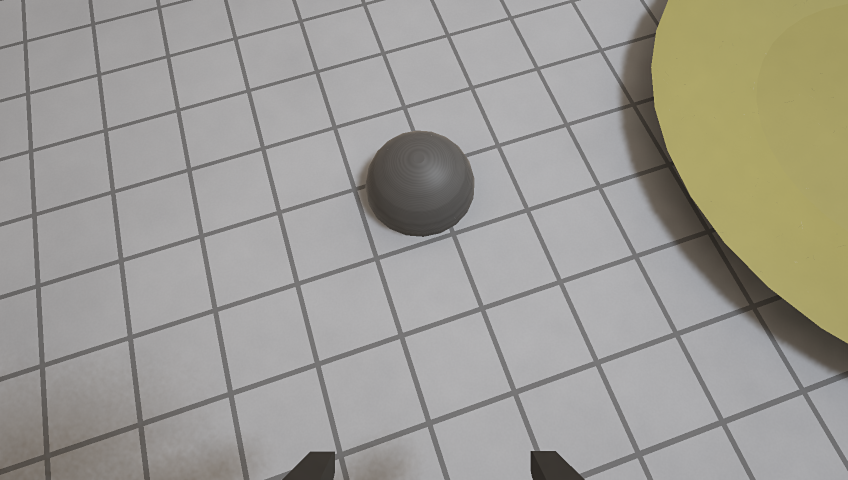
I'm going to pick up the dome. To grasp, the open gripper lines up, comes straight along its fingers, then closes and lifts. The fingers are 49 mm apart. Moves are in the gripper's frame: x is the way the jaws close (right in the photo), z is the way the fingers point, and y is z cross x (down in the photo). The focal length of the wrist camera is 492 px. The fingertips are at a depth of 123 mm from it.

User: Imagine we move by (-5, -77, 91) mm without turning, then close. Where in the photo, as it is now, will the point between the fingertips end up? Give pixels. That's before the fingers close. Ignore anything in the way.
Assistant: (418, 174)

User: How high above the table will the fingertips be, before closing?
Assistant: 17 mm

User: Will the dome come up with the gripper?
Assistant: No.
